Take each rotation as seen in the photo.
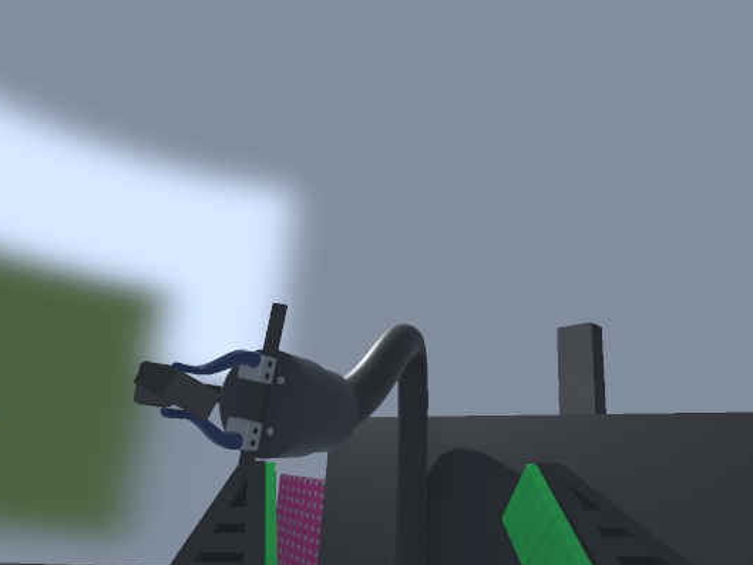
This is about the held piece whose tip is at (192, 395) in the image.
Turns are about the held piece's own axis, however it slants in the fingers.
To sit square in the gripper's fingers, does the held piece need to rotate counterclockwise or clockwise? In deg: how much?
counterclockwise, 17.6°
